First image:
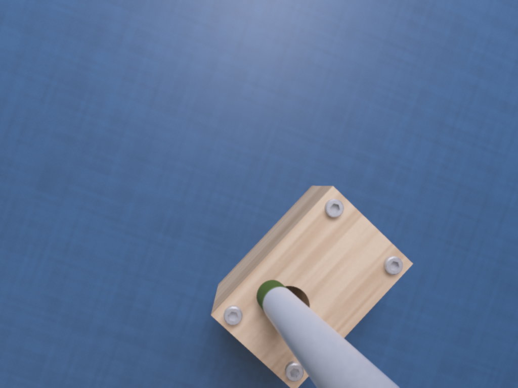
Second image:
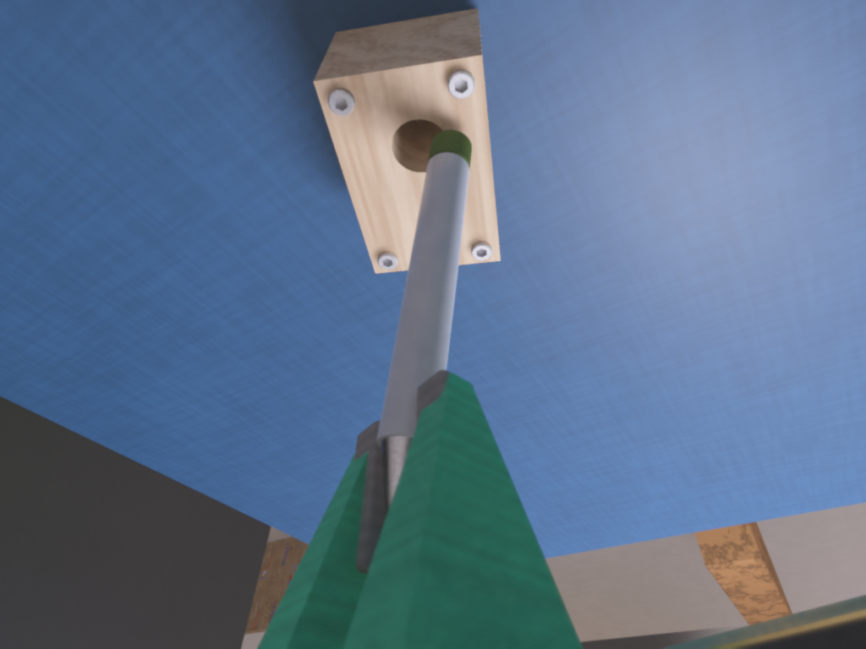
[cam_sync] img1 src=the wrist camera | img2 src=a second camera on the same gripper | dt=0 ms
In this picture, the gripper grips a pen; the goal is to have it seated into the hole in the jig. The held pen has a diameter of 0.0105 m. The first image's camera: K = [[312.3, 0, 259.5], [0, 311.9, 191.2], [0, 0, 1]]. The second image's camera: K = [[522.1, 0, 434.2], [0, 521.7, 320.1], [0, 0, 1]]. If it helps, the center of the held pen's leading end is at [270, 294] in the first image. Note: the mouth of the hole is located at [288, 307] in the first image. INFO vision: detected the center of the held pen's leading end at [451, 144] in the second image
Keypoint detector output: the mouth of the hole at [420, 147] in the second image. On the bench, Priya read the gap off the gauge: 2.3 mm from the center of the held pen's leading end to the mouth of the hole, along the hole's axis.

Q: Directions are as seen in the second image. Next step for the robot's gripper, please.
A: Tilt the pen's rear end 4.4° right and 10.0° towards the camera, pivoting on its leading end. Move the pen 8 mm left and 2 mm away from the camera. Then slide it straight in.
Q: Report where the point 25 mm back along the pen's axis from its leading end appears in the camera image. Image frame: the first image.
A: [296, 323]
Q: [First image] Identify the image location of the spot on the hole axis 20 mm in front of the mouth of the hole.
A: [298, 334]
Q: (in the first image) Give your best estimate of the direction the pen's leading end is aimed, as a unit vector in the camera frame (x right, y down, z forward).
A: [-0.24, 0.01, 0.97]
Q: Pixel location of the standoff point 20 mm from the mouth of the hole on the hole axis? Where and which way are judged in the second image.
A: [416, 189]
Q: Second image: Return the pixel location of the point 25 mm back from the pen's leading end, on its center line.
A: [441, 214]
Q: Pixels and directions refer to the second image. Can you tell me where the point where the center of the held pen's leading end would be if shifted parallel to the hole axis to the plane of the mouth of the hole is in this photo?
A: [452, 140]
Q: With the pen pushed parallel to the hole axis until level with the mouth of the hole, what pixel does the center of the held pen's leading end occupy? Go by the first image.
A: [270, 292]
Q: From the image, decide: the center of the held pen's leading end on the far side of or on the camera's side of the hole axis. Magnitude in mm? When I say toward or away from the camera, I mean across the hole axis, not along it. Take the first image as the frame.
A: 7 mm to the camera's side
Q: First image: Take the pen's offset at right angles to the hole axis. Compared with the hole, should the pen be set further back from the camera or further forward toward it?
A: Further back
